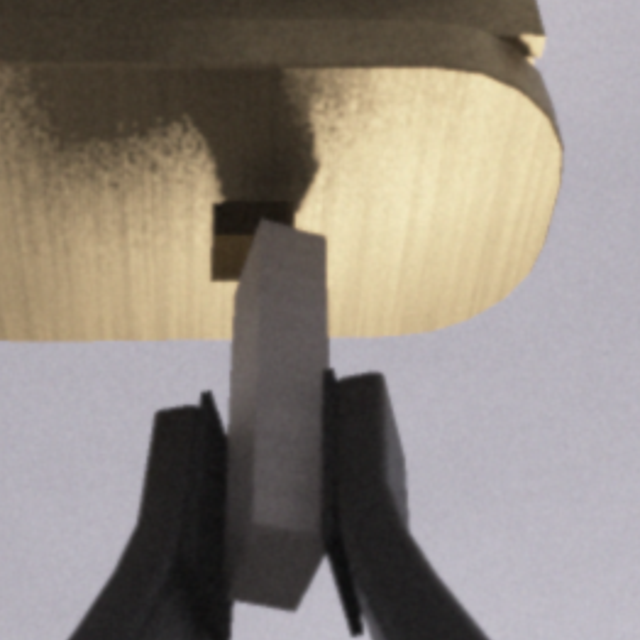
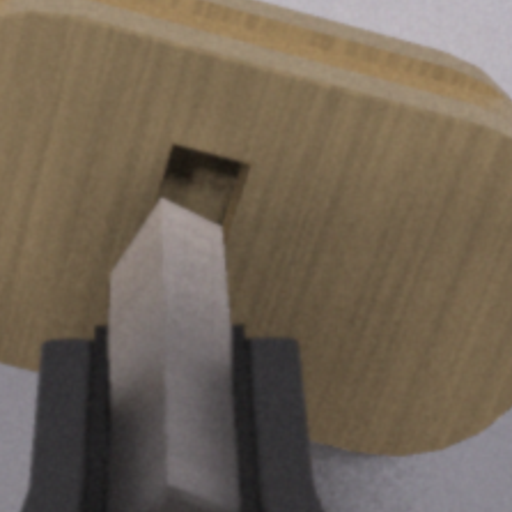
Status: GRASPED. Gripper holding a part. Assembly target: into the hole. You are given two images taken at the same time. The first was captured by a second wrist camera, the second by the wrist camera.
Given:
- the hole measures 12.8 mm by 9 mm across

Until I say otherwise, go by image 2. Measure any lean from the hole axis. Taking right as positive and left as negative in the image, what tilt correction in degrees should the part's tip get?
2°

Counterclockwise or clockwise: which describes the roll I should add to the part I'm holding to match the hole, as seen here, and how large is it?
Counterclockwise, 14°.

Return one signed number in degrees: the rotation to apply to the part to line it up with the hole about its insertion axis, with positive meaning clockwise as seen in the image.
-14

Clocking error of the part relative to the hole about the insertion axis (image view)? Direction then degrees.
CW 14 deg

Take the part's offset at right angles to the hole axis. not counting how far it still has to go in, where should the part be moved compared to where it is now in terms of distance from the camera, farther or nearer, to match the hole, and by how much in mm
nearer, 2.3 mm

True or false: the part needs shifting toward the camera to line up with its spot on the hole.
True

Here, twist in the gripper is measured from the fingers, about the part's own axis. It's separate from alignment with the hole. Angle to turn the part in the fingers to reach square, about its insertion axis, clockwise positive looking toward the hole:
-31°

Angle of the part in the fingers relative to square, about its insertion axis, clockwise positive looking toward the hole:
+31°

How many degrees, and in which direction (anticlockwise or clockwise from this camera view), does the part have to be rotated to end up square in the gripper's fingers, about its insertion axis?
31°, anticlockwise

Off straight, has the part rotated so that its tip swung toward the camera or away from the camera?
Toward the camera

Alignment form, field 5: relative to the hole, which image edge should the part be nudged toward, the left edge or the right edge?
Right edge
